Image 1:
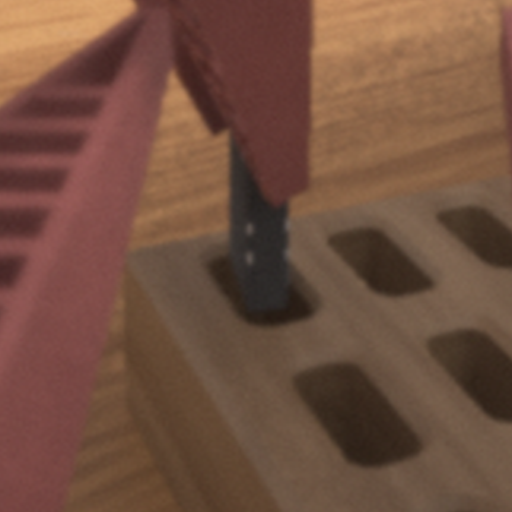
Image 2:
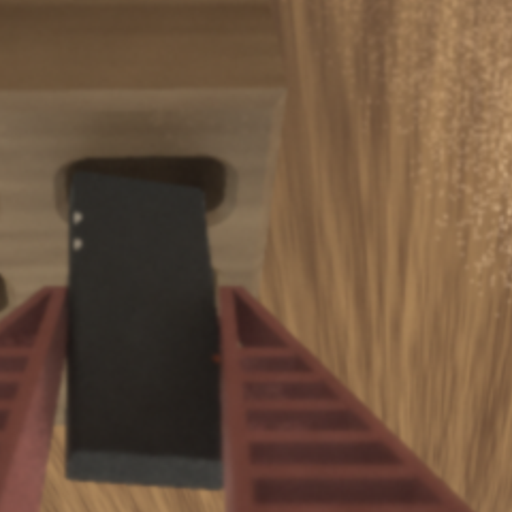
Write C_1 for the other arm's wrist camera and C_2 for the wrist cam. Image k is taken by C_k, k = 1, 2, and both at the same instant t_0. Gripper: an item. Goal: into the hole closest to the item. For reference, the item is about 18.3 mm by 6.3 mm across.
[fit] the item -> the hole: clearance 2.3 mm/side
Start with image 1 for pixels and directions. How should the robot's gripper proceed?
Roll the item 12° counterclockwise, as seen from its rear end. Move the item 1.7 mm away from the camera. Then push it straight in.
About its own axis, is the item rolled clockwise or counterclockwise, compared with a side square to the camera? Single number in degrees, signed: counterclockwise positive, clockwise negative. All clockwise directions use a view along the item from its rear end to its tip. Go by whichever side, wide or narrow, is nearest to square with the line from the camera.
11
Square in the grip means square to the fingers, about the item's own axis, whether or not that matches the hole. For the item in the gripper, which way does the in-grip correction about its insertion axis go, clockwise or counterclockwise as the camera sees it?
counterclockwise
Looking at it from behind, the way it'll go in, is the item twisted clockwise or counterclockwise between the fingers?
clockwise
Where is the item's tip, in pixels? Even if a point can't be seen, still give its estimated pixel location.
(257, 278)
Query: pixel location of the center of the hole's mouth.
(259, 280)
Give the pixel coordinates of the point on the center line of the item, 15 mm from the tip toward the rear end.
(258, 193)
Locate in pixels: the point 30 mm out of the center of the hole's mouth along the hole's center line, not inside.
(264, 106)
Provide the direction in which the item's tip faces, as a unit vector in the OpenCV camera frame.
[-0.05, 0.92, 0.38]
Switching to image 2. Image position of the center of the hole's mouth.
(146, 194)
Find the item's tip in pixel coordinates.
(136, 196)
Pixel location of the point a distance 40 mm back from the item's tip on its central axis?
(148, 432)
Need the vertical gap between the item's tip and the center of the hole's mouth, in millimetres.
1.4 mm
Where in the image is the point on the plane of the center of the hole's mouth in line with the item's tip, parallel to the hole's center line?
(135, 189)
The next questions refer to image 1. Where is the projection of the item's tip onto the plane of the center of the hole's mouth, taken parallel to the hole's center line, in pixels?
(257, 286)
